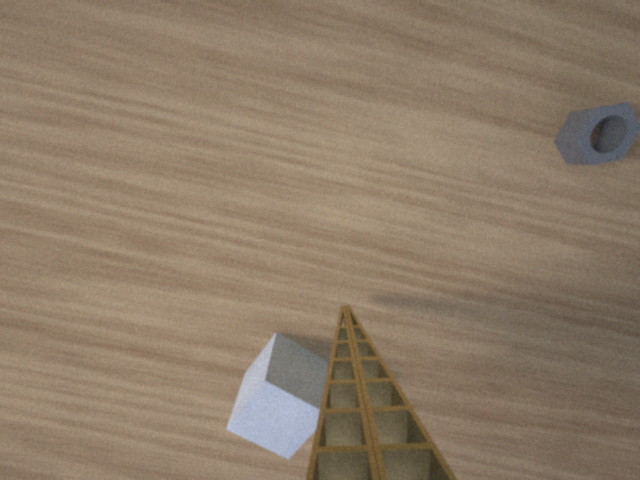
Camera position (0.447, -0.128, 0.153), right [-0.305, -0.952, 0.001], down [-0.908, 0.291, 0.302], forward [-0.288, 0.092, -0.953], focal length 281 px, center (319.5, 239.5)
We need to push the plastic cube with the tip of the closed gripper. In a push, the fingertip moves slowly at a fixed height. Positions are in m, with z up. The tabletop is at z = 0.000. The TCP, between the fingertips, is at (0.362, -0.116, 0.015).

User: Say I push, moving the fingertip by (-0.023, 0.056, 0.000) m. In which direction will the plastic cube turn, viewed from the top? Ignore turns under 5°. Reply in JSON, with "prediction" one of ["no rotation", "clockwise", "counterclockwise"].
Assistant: {"prediction": "counterclockwise"}

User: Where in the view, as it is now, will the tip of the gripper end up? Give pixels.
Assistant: (266, 366)

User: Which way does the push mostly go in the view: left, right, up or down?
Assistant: left

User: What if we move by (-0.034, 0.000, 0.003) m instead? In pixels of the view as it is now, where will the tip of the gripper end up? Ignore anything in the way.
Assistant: (361, 359)

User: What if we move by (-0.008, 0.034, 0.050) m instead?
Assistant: (281, 413)

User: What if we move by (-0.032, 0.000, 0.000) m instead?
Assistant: (360, 354)

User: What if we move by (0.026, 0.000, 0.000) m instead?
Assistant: (331, 267)

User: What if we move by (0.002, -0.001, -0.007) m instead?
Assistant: (345, 299)
